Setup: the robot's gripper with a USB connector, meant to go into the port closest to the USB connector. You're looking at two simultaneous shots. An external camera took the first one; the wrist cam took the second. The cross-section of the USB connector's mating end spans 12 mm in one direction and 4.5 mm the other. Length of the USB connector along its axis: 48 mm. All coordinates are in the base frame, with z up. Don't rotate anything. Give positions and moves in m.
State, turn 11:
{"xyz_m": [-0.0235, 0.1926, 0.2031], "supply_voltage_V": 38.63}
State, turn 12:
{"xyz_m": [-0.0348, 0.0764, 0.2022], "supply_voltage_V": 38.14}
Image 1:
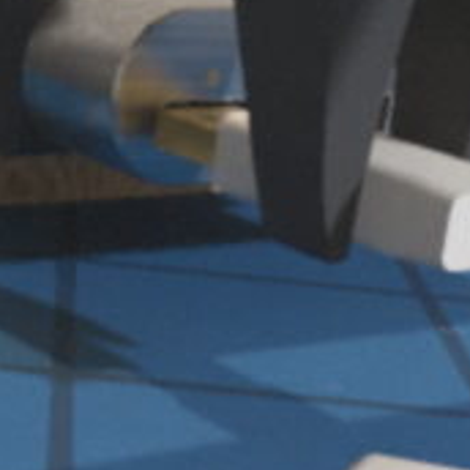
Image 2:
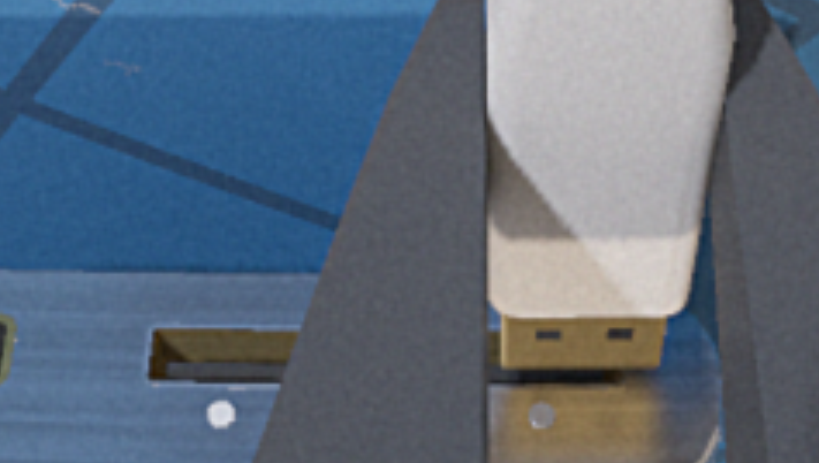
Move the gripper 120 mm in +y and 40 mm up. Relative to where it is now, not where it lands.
[0.0000, 0.1200, 0.0400]

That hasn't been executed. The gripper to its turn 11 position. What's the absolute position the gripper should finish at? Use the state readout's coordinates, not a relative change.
[-0.0235, 0.1926, 0.2031]
